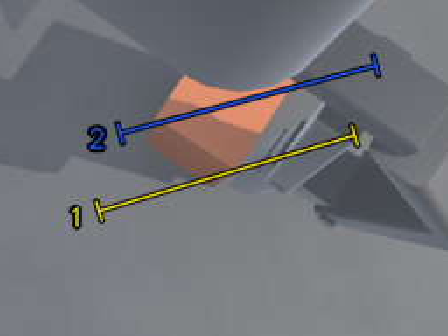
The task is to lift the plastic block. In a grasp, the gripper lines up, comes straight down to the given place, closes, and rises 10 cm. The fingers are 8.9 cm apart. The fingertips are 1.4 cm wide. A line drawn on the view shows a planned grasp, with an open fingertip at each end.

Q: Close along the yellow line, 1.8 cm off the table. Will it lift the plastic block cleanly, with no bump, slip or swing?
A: No.
